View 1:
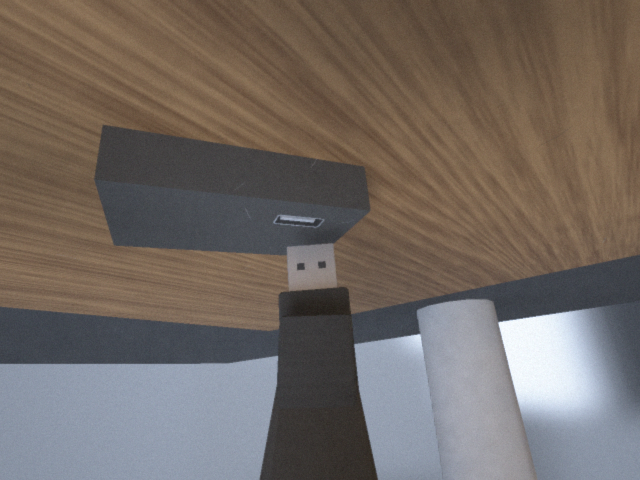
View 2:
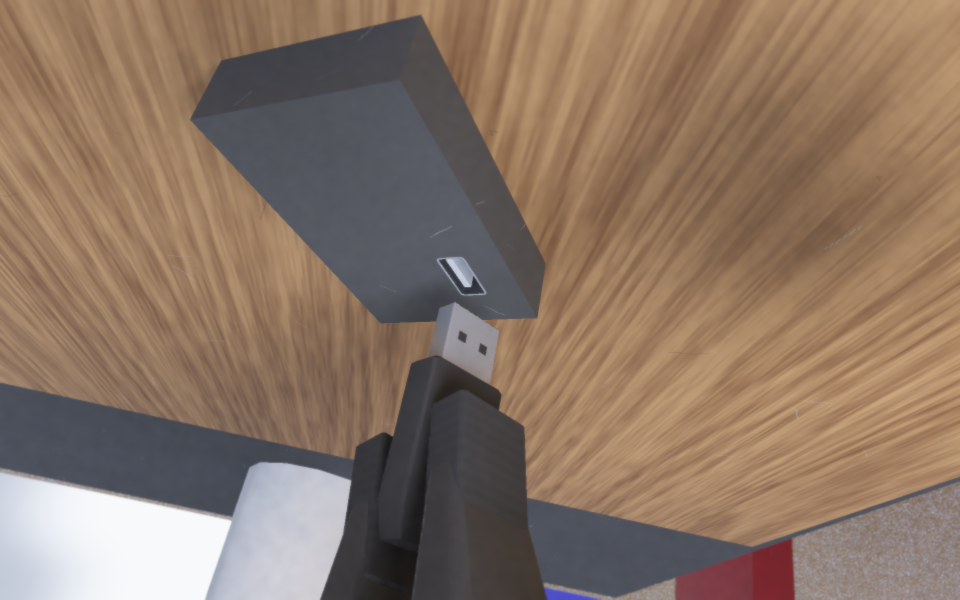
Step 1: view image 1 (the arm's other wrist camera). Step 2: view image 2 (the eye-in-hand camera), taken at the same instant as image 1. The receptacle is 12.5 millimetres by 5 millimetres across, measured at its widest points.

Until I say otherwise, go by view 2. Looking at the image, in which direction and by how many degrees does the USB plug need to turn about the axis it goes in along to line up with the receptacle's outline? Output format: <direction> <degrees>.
clockwise 24
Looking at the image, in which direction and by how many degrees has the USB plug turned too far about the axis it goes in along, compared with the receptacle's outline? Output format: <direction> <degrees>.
counterclockwise 24
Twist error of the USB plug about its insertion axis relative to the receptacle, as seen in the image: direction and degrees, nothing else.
counterclockwise 24°
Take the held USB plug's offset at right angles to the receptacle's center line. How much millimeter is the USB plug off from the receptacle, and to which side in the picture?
3.1 mm to the right
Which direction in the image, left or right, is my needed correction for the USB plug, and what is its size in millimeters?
Left, 3.1 mm
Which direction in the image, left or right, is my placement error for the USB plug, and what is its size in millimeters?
Right, 3.1 mm
